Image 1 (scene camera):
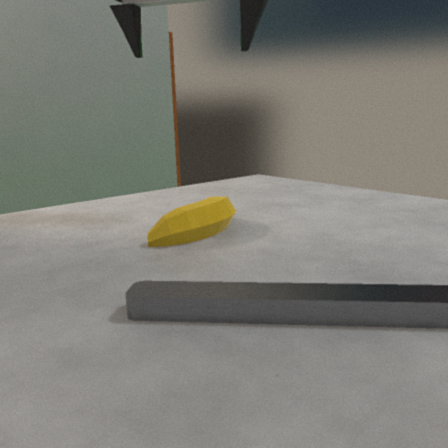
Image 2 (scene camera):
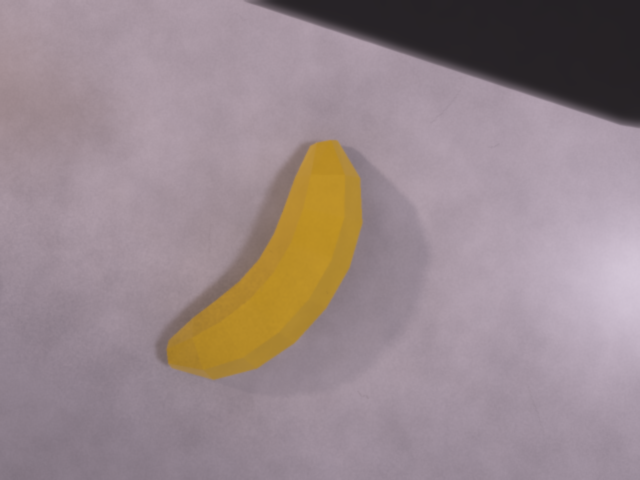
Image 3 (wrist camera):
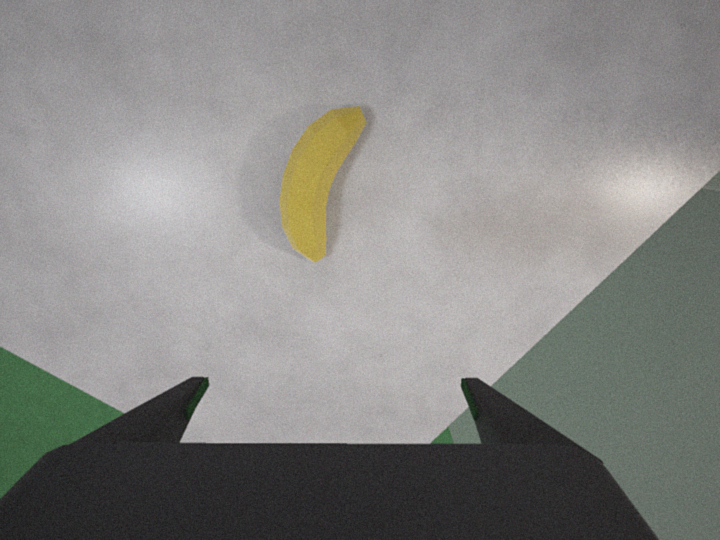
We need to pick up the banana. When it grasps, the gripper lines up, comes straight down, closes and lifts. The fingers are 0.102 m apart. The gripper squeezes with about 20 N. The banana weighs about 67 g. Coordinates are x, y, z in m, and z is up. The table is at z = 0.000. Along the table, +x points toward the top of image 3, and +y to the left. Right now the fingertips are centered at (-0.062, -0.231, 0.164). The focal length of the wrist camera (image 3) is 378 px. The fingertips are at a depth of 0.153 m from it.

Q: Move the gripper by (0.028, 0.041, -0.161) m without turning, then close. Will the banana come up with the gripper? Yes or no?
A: Yes
